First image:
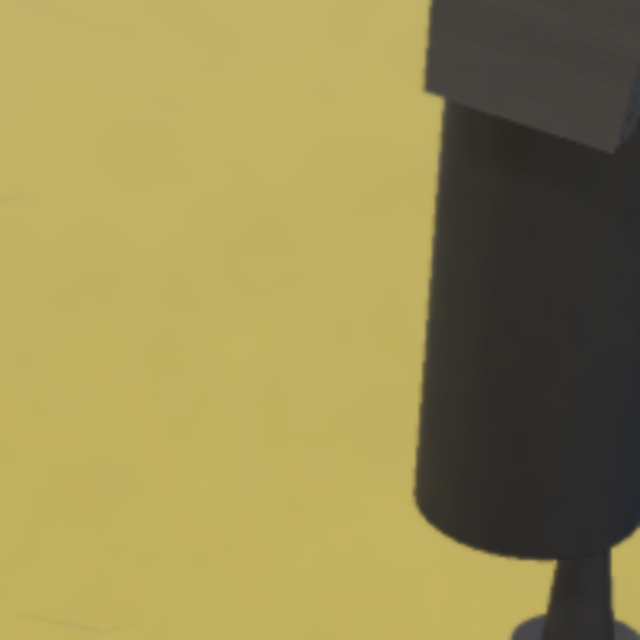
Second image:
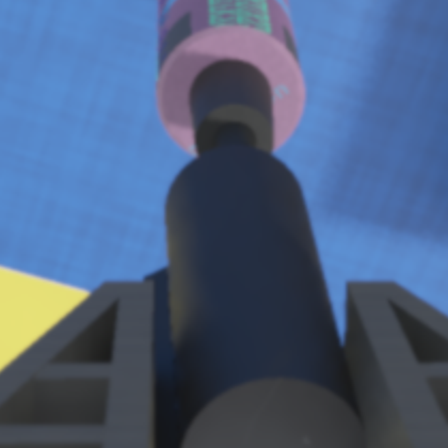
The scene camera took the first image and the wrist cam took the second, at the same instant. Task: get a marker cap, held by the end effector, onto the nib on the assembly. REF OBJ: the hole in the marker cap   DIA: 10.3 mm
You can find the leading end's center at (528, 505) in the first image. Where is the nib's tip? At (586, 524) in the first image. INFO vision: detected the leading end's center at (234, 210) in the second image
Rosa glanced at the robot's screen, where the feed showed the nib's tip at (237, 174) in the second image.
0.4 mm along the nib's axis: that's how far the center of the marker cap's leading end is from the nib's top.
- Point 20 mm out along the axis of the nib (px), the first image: (609, 208)
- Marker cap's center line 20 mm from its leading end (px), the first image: (558, 195)
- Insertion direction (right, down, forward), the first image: [-0.03, 0.87, 0.49]
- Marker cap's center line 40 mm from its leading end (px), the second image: (267, 415)
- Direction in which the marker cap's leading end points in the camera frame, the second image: [-0.08, -0.43, 0.90]
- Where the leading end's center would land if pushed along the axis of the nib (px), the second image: (234, 208)
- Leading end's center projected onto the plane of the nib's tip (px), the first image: (528, 511)

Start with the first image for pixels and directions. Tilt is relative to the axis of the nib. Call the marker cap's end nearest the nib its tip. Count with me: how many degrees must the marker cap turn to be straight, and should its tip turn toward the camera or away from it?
2 degrees, toward the camera.

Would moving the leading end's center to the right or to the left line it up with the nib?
Right

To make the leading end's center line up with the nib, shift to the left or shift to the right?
Right

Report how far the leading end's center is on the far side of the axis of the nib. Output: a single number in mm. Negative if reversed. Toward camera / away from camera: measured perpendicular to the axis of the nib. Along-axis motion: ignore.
+1

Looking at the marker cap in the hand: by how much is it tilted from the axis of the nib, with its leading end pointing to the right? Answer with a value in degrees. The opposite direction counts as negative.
-2

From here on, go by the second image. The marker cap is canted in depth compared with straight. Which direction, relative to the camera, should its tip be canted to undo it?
Toward the camera
